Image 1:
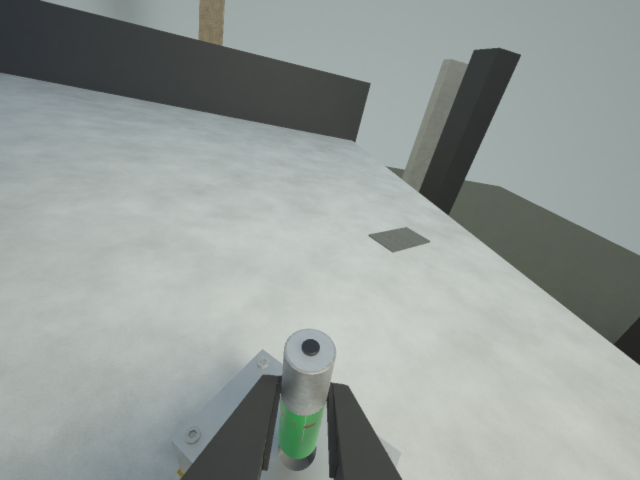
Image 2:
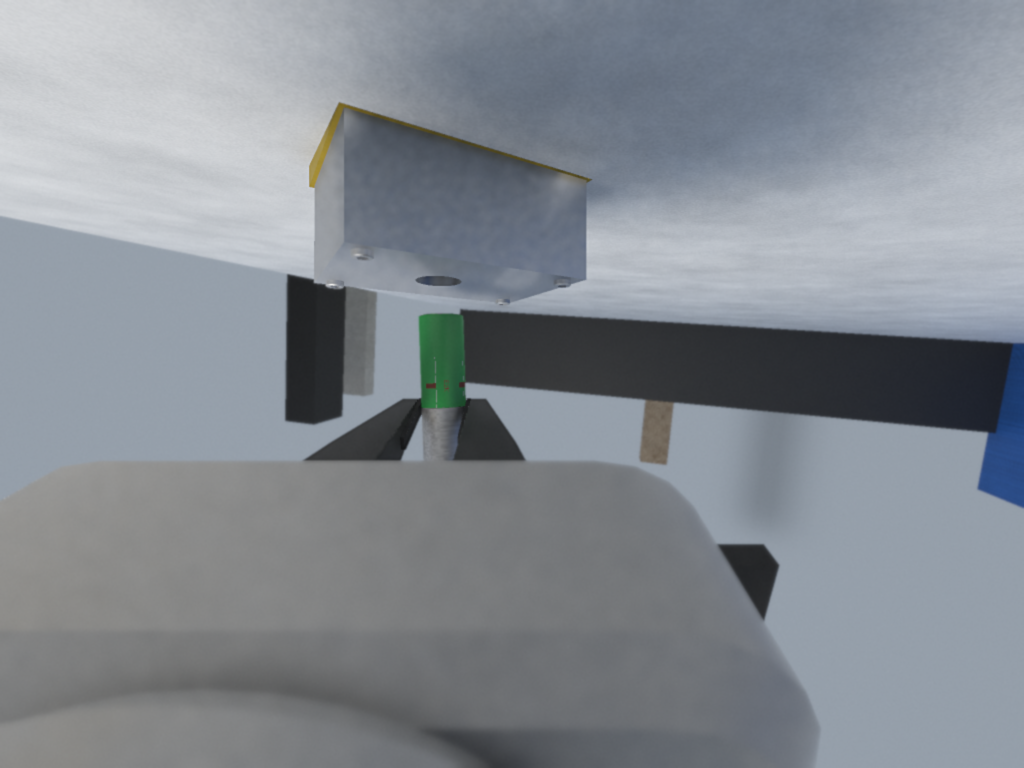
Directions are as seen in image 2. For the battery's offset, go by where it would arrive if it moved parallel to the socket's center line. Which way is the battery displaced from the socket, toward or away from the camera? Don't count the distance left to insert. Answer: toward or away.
toward
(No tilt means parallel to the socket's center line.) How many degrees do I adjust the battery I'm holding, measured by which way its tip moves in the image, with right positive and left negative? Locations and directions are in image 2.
2°
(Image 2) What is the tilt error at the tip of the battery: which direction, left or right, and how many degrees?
Left, 2°
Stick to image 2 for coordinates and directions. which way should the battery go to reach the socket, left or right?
left
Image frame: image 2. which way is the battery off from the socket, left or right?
right
